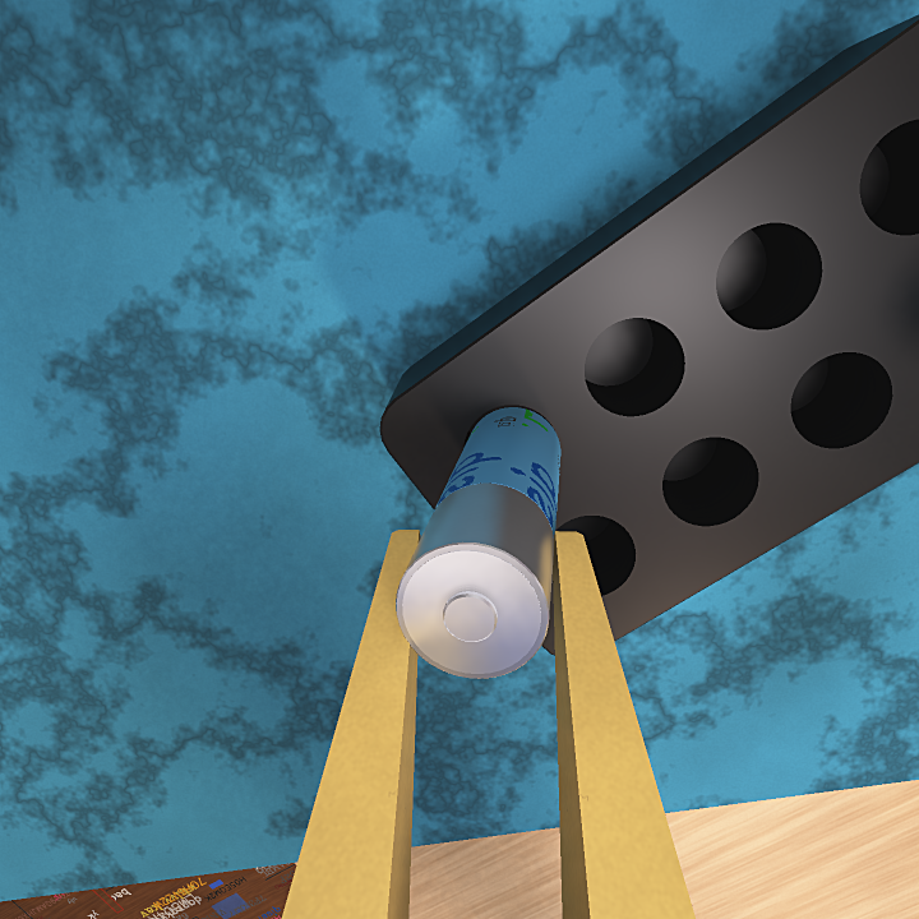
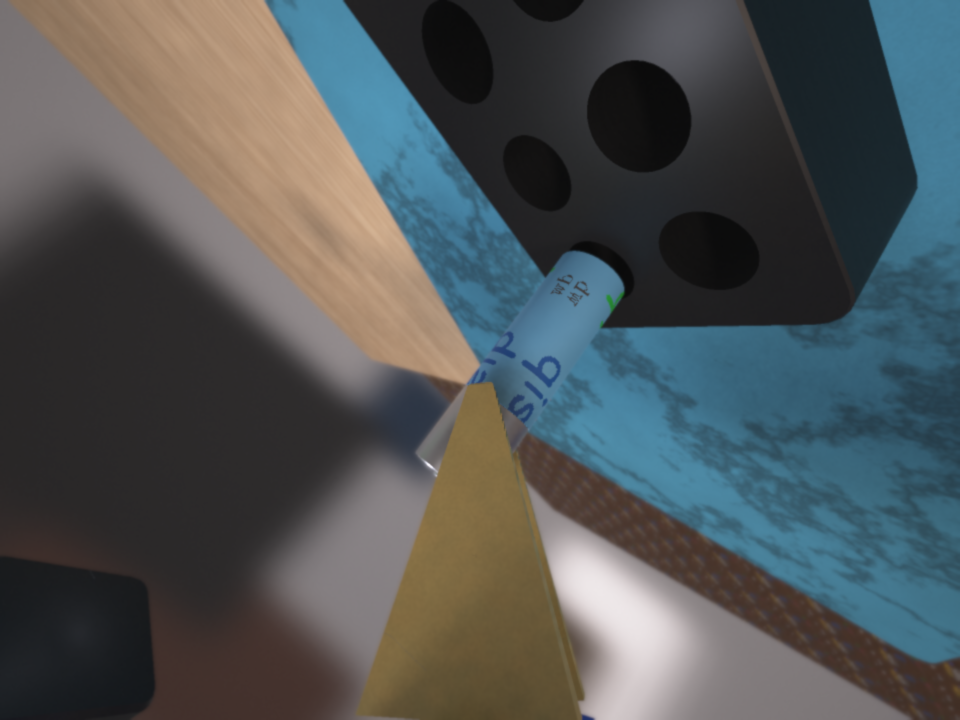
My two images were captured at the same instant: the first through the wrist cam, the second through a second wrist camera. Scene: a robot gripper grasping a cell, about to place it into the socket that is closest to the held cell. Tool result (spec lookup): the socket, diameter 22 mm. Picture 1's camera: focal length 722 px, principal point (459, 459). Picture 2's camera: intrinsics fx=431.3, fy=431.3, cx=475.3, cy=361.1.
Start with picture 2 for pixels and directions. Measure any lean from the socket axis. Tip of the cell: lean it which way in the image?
Right
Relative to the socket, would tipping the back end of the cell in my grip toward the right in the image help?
No
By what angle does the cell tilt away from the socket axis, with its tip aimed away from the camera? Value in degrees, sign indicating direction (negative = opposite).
-6
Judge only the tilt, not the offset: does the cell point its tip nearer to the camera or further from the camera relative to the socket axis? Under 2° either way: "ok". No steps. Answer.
nearer
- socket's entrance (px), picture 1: (511, 451)
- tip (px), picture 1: (513, 451)
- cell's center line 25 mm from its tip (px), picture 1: (503, 492)
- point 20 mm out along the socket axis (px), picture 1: (515, 481)
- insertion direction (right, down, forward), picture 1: [0.03, -0.32, 0.95]
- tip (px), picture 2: (591, 276)
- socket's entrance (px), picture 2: (599, 271)
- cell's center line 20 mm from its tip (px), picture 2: (553, 329)
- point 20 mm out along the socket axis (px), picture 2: (560, 318)
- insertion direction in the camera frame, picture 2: [0.63, -0.72, 0.29]
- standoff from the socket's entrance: 2.9 mm
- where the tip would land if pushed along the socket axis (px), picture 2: (597, 269)
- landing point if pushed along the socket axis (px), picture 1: (513, 448)
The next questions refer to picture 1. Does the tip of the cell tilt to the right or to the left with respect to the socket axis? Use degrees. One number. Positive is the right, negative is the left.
7
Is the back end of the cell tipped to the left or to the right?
left
